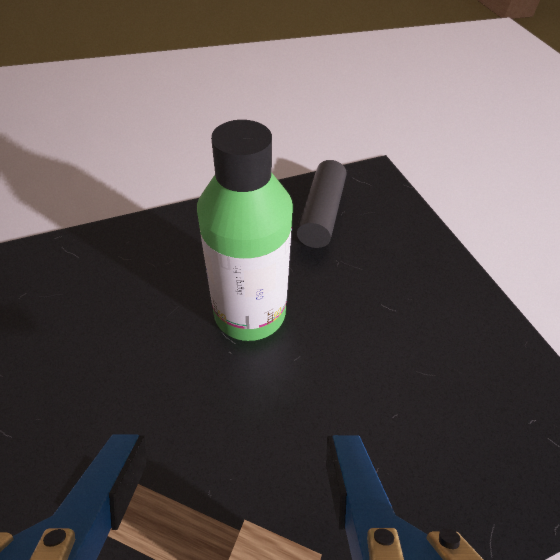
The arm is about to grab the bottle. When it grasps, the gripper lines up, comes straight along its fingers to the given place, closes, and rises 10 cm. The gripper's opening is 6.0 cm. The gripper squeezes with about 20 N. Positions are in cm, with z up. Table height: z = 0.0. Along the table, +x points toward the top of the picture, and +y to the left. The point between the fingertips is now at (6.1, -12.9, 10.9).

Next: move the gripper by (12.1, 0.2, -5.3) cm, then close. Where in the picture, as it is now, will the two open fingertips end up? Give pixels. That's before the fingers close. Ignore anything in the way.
(198, 269) and (299, 270)

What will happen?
It's held firmly, and lifts cleanly.
